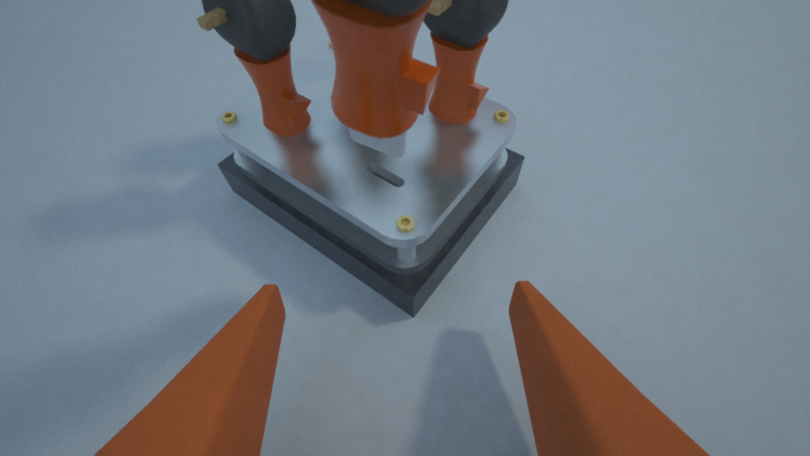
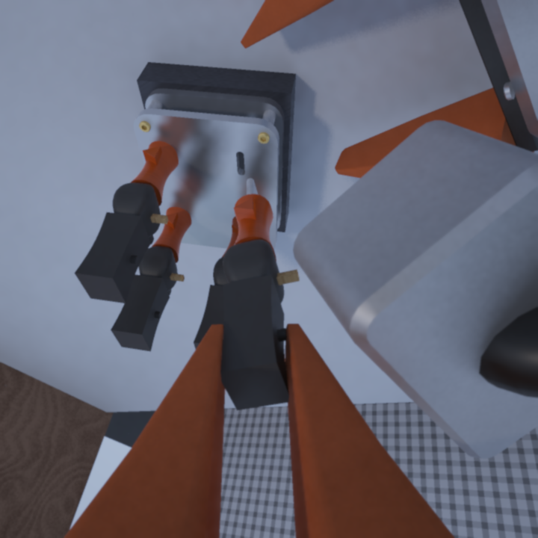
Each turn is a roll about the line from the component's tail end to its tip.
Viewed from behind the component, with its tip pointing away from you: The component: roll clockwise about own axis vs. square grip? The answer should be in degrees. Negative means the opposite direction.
-14.4

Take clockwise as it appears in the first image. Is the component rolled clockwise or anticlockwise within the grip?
anticlockwise

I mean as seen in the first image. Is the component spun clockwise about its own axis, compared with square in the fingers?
no

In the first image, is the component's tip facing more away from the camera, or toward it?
away

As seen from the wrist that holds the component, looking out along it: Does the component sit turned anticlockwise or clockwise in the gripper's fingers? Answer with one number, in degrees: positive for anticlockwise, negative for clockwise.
14.4
